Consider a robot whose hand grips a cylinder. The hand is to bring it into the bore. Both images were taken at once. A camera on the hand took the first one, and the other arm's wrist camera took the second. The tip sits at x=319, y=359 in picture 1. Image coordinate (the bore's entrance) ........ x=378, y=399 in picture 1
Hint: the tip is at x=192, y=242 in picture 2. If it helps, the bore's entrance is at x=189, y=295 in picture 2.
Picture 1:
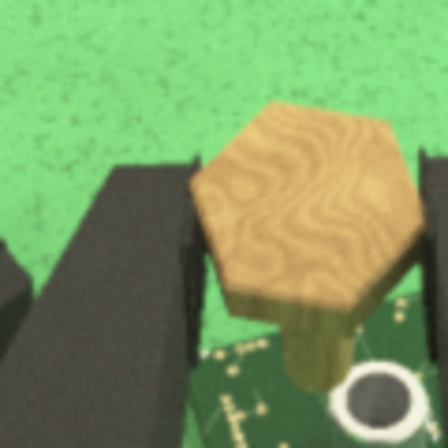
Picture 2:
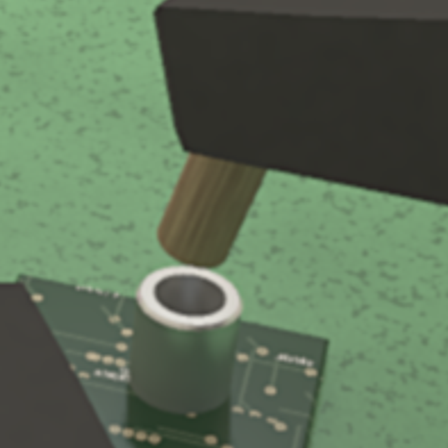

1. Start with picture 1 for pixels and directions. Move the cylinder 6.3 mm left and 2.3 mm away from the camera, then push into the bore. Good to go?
No. That move goes the wrong way. Tilt the cylinder's rear end 14° away from the camera, pivoting on its tip. Move the cylinder 6.3 mm right and 2.3 mm away from the camera. Then slide it straight in.
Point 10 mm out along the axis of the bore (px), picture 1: x=377, y=345
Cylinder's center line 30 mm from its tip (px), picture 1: x=310, y=236
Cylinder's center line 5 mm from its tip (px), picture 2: x=209, y=205
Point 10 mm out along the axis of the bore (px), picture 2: x=199, y=214
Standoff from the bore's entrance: 11.0 mm
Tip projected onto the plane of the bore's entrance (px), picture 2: x=181, y=333
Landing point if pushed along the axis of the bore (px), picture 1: x=322, y=419
